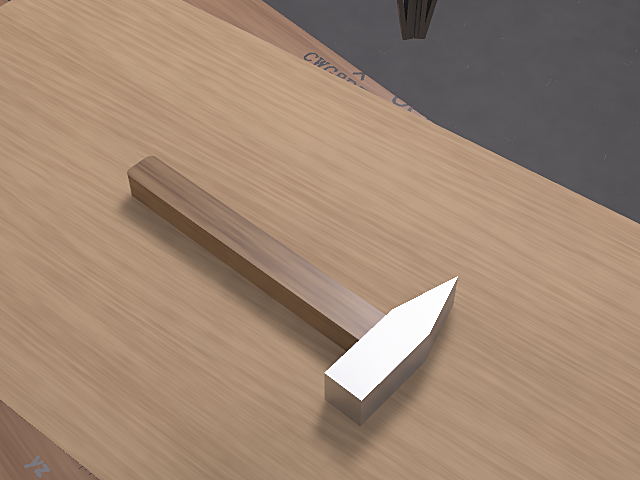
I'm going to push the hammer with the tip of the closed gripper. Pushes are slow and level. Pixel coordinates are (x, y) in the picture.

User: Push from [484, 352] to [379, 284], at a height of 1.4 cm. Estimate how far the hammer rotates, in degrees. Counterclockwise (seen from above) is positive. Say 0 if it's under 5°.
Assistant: 43
